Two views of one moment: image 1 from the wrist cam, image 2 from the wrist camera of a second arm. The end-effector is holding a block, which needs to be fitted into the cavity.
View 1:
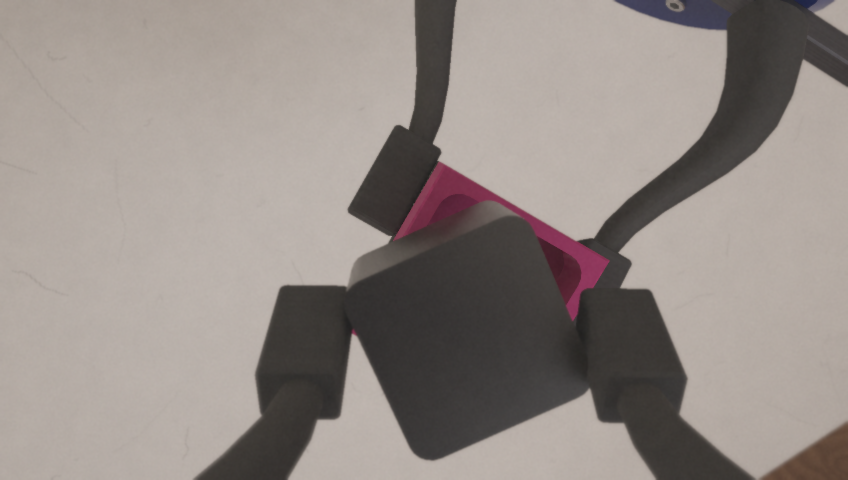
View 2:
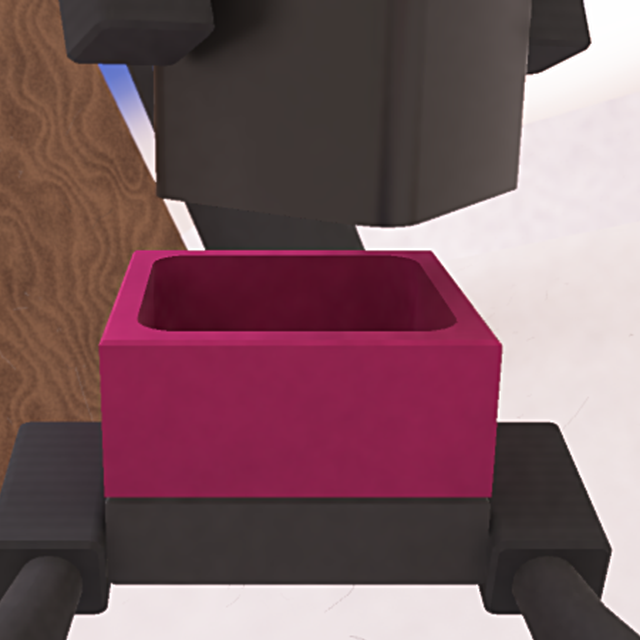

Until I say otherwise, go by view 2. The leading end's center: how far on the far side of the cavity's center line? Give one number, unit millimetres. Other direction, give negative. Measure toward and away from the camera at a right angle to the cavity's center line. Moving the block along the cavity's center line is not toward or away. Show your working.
View 2: leading end at (339, 190), cavity at (291, 288)
View 1: leading end at (455, 303), cavity at (479, 296)
Let g be the gap along the axis, d the offset away from view 2's camera, and s the offset to the right in view 2
s ≈ 4.6 mm
In view 2 it looks 9.8 mm out along the axis: 0.97 g + 0.26 d - 0.01 s = 9.8
In view 1 it looks -4.0 mm across the axis (right is positive): -0.9 d - 0.43 s = -4.0
Solving: g = 9.5 mm, d = 2.2 mm
Answer: 2.2
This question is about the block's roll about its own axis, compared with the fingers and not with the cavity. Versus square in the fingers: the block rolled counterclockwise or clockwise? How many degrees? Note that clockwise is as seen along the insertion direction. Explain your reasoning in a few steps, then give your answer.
Across its leading end, its midline runs from (226, 177) to (470, 206)
Square in the fingers, that would run from (266, 171) to (429, 214)
So it's rolled about 24° counterclockwise
Answer: Counterclockwise, 24°
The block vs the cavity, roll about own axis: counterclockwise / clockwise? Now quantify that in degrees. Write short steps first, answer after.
Across its leading end, its midline runs from (226, 177) to (470, 206)
Matched to the cavity, that would run from (199, 190) to (480, 190)
So it's rolled about 36° clockwise
Answer: Clockwise, 36°
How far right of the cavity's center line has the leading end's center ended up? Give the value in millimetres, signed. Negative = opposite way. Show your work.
Leading end at (339, 190), cavity at (291, 288)
Gap along the axis ≈ 9.5 mm
Pushed straight in, it lands at (337, 283)
Its miss has a component of 46.1 px right
Scale that way ≈ 9.92 px/mm
Offset = 46.1 / 9.92 = 4.6 mm
Answer: 4.6
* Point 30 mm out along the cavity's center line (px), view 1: (504, 340)
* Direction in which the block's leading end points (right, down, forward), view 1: [-0.05, -0.14, 0.99]
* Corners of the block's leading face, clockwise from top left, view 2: (141, 196), (297, 161), (528, 185), (399, 231)
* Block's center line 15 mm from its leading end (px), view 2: (344, 33)
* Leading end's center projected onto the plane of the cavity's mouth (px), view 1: (450, 292)
